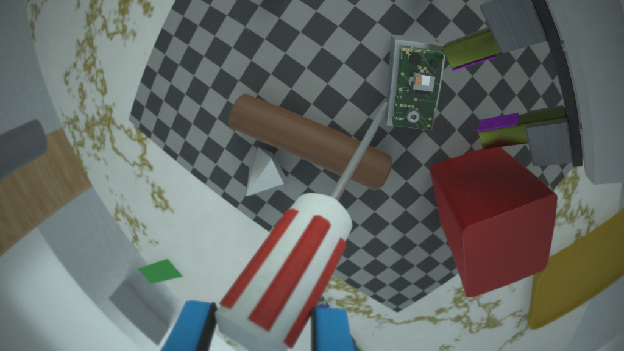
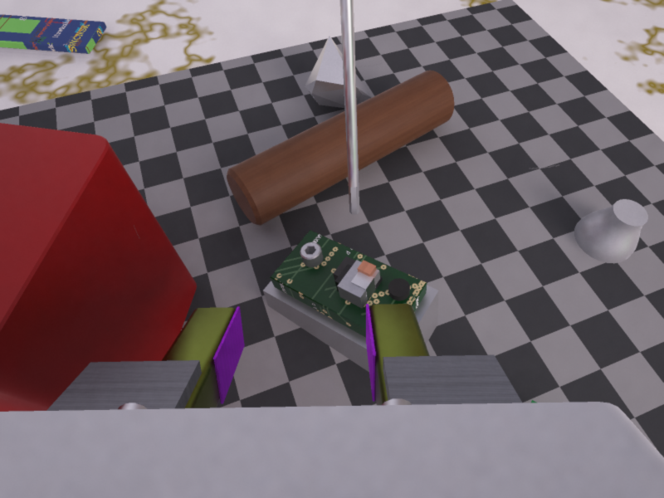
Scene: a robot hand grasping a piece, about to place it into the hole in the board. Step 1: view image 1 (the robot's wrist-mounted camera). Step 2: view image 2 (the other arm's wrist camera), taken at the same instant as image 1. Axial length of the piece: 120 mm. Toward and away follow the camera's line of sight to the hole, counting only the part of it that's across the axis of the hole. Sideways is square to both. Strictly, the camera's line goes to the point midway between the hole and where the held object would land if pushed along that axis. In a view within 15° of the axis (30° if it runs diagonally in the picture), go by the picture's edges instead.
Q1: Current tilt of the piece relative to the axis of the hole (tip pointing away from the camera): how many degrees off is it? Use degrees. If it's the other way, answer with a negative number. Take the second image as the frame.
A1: -16

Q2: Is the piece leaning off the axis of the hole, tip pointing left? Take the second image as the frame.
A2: yes

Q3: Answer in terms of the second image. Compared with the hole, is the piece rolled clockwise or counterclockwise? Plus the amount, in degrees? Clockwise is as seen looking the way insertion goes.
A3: Can't tell exactly from this view: somewhere between 17 deg clockwise and 13 deg counterclockwise. I'd look again from closer, or from another side.

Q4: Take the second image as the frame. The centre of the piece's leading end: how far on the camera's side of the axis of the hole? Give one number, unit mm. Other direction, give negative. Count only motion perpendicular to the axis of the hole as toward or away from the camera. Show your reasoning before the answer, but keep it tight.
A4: The second image: tip at (354, 212), hole at (310, 250)
The first image: tip at (386, 104), hole at (413, 117)
Let g be the gap along the axis, d the offset away from the second image's camera, and s the offset to the right in the second image
s ≈ 16.8 mm
In the second image it looks 7.3 mm out along the axis: 0.62 g + 0.78 d - 0.08 s = 7.3
In the first image it looks -10.3 mm across the axis (right is positive): -0.98 d - 0.22 s = -10.3
Solving: g = 5.5 mm, d = 6.7 mm
Final answer: -6.7

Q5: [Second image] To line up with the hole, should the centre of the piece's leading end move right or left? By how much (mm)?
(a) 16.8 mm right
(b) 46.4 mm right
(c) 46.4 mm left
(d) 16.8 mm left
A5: d

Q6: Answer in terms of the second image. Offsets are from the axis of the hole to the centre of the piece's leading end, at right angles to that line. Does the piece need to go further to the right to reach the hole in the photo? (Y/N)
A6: N
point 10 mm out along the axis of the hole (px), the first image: (416, 124)
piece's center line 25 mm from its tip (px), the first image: (373, 127)
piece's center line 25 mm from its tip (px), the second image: (351, 138)
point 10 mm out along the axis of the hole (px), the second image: (304, 230)
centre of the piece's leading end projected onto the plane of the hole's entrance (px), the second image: (356, 223)
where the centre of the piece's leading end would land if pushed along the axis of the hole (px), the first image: (385, 101)
